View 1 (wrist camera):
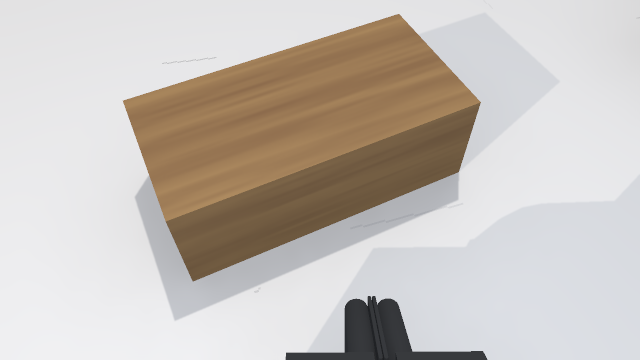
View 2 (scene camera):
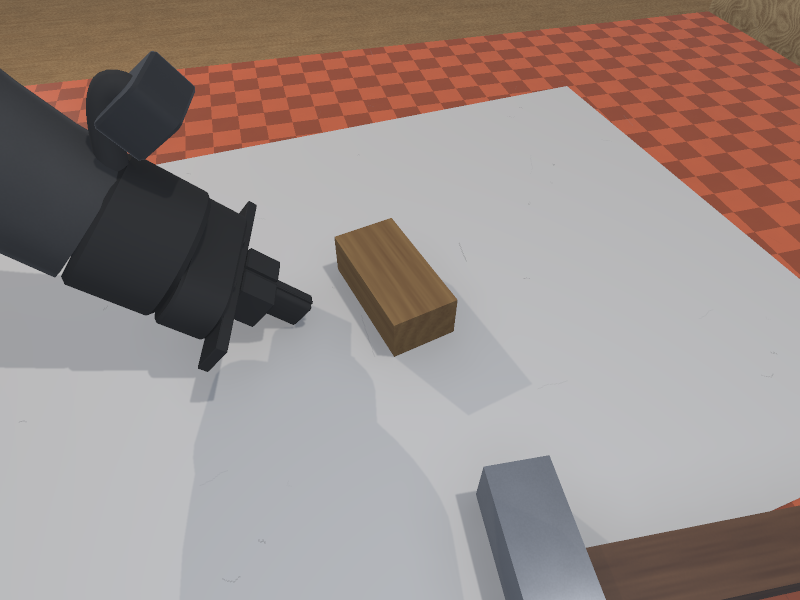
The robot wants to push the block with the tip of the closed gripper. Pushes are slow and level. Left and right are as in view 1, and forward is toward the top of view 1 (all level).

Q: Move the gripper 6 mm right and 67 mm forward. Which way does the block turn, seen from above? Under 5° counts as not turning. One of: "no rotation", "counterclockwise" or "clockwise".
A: counterclockwise
